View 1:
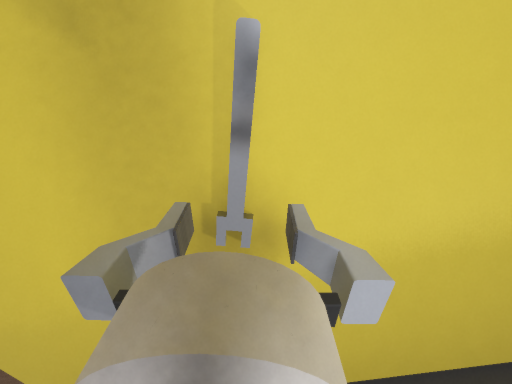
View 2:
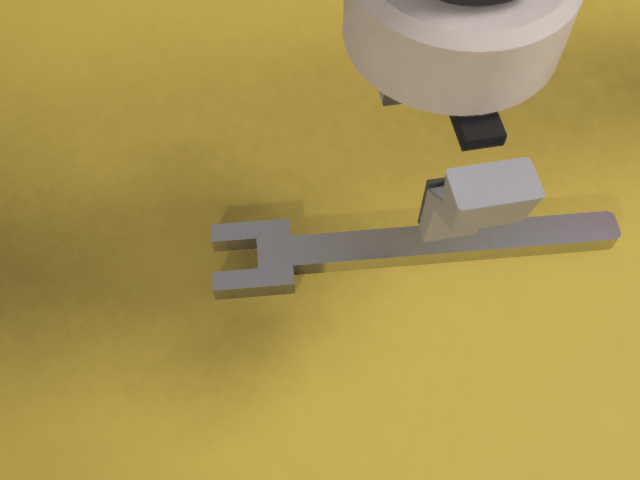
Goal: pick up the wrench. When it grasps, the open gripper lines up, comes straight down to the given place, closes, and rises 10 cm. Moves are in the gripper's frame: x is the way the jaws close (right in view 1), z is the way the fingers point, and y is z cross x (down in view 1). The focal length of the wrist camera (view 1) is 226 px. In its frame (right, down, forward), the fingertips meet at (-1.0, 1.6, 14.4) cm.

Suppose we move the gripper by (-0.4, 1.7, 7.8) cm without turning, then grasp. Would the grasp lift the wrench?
No.

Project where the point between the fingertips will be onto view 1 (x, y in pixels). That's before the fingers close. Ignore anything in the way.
(241, 185)

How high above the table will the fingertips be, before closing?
1.3 cm

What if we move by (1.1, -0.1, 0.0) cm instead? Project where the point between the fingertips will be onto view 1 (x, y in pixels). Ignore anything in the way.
(256, 216)

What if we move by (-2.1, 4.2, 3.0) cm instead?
(218, 237)

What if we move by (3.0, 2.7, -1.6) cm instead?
(285, 267)

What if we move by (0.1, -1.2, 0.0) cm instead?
(240, 200)
